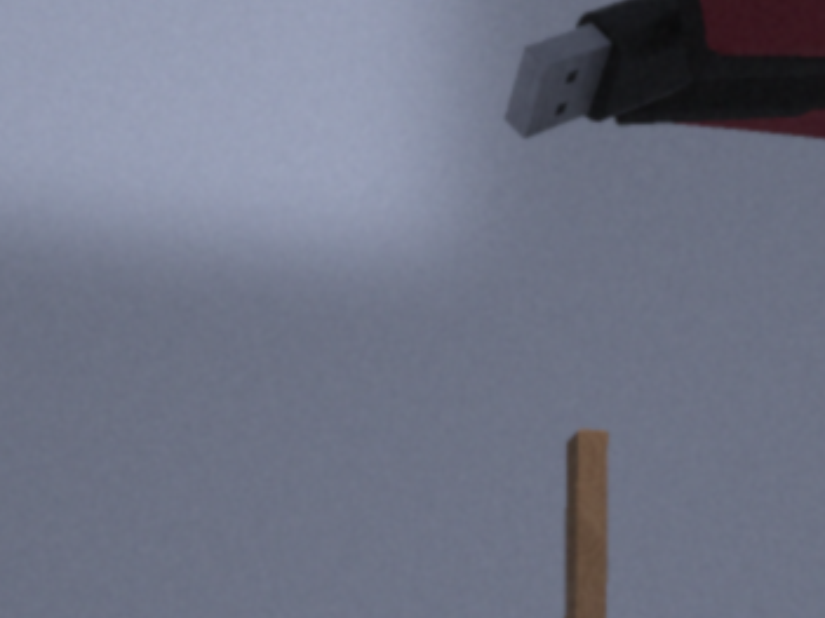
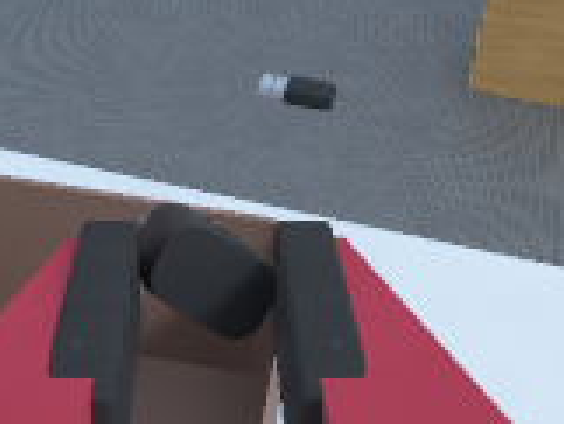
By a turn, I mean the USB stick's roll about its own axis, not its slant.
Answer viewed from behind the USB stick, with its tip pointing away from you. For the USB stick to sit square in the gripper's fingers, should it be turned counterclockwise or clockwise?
Counterclockwise

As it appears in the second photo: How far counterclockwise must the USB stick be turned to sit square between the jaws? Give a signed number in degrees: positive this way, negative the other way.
+31

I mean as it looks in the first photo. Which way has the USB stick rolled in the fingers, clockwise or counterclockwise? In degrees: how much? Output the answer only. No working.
31° counterclockwise
